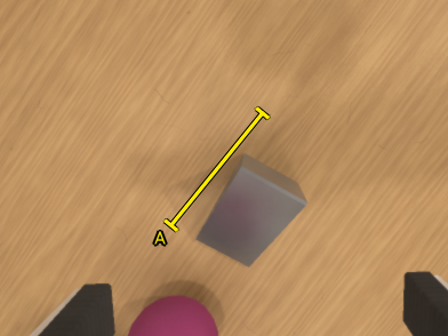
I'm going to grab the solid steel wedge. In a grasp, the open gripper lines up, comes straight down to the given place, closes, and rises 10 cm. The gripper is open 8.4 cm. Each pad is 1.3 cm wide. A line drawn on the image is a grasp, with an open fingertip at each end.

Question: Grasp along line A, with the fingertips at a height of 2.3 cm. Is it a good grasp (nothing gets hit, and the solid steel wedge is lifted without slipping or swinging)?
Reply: No.
